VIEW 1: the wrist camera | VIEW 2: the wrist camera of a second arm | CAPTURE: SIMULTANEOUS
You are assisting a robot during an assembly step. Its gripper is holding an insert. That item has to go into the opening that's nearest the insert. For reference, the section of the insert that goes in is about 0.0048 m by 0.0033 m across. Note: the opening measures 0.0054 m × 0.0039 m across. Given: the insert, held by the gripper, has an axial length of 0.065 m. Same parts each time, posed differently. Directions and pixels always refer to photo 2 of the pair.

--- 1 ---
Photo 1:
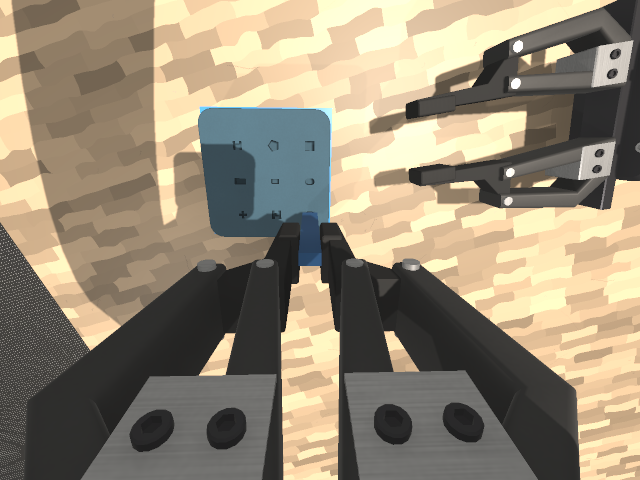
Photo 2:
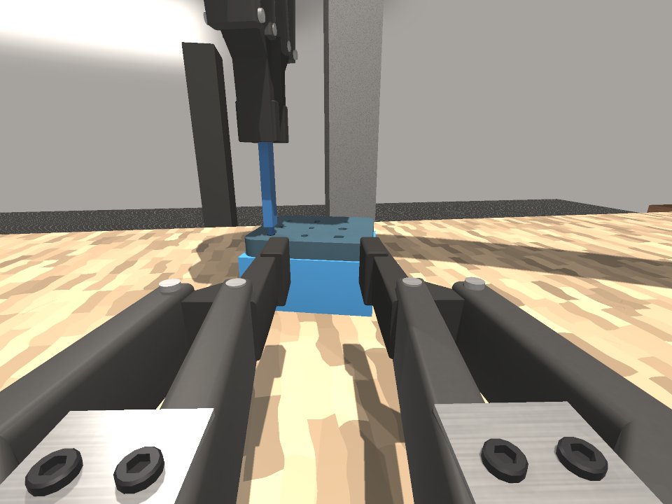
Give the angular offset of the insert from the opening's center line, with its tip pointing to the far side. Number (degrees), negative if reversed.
0

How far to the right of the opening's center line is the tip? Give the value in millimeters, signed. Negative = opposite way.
0

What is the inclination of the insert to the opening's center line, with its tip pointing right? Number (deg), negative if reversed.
0

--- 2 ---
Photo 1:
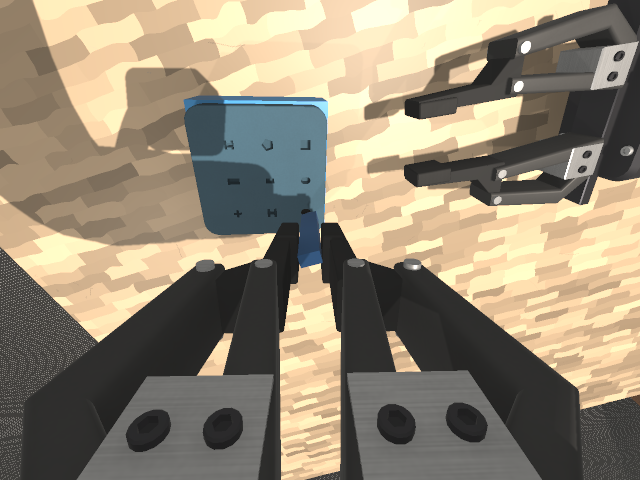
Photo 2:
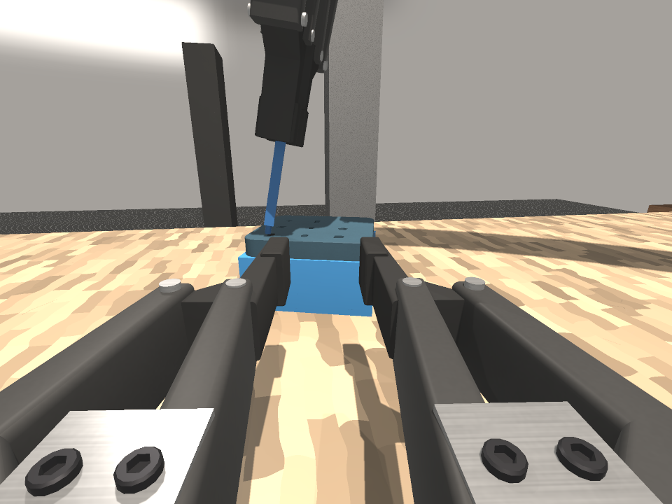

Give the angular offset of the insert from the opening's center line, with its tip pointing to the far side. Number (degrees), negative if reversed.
0

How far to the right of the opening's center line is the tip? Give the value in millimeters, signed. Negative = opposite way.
-2

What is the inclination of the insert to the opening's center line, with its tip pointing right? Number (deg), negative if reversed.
-11
